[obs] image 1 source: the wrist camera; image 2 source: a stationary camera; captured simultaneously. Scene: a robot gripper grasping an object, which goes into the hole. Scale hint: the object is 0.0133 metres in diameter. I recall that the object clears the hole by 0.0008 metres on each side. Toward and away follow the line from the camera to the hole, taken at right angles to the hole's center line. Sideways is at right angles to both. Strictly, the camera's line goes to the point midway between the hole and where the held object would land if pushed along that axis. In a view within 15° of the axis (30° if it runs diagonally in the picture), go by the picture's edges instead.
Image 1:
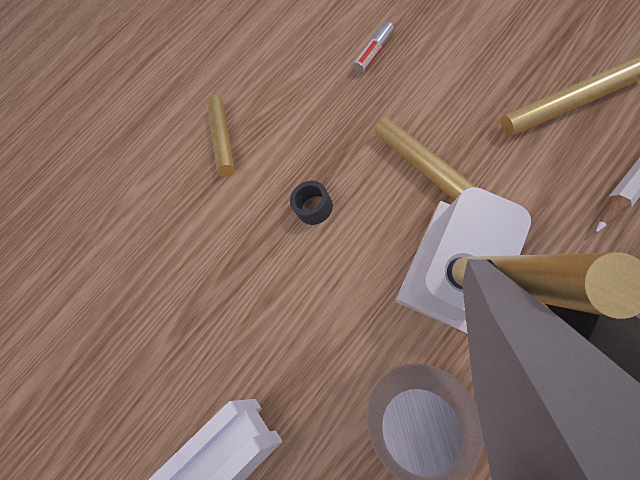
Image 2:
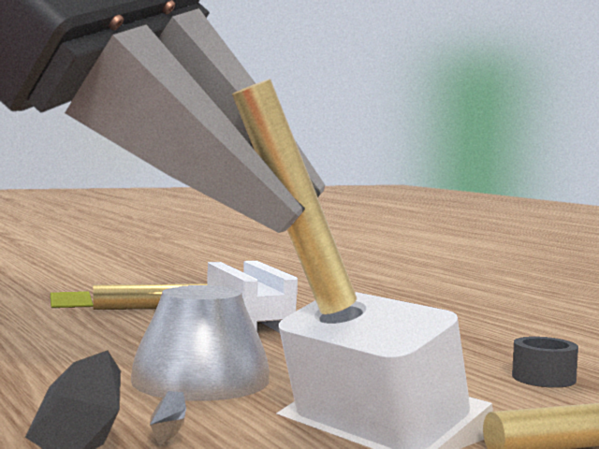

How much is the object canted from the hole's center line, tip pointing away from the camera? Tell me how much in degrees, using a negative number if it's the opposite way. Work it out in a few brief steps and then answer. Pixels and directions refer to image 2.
If it were straight, the object would be seen about 67° from end-on
It's seen about 72° from end-on
Its rear end leans 72 - 67 = 5° further from the camera, so its tip points nearer to the camera
Final answer: -5
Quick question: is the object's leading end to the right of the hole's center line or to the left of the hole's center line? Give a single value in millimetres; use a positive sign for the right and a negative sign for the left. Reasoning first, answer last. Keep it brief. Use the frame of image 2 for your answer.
Tip at (338, 304), hole at (340, 311)
Gap along the axis ≈ 2.6 mm
Pushed straight in, it lands at (339, 311)
Its miss has a component of 0.4 px to the left
Scale that way ≈ 2.99 px/mm
Offset = 0.4 / 2.99 = 0.1 mm
Final answer: -0.1
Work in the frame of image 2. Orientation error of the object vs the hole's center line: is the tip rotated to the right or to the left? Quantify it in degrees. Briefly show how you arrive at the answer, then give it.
Tip at (338, 304)
50 mm back along its center line: (283, 167)
If it were straight, that would be at (311, 161)
The difference has a component of 29.1 px to the left
At about 3.13 px/mm, that's 29.1 / 3.13 = 9.3 mm
Its rear end leans asin(9.3 / 50) = 11° that way, so its tip points to the right
Final answer: Right, 11 degrees
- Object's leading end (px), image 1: (467, 271)
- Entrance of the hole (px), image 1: (465, 272)
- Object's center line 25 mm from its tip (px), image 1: (495, 274)
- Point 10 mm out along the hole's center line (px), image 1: (474, 268)
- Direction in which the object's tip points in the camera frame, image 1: [0.05, 0.06, 1.00]
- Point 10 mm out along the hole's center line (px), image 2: (335, 284)
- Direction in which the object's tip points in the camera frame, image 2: [0.36, 0.91, 0.21]
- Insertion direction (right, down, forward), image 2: [0.18, 0.94, 0.30]
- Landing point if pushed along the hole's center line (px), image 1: (465, 273)
